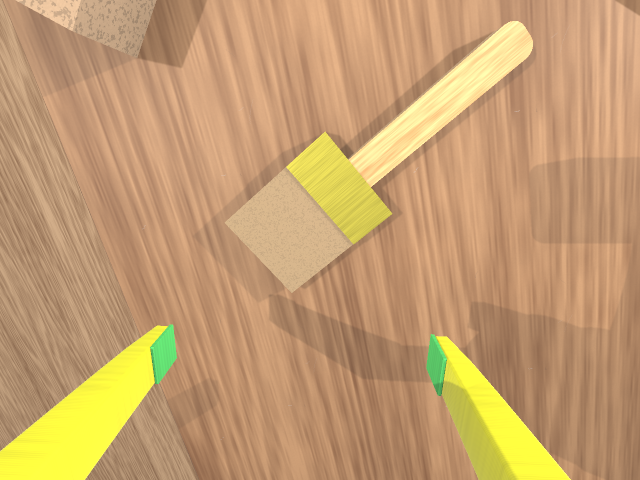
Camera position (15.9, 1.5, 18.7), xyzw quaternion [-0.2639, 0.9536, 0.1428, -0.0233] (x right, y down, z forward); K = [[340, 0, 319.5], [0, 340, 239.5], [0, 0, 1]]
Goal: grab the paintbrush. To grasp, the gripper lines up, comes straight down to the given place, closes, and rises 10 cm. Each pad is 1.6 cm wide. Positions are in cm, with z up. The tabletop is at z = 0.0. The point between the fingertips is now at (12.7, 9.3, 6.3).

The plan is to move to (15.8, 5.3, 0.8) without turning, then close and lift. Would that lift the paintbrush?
Yes
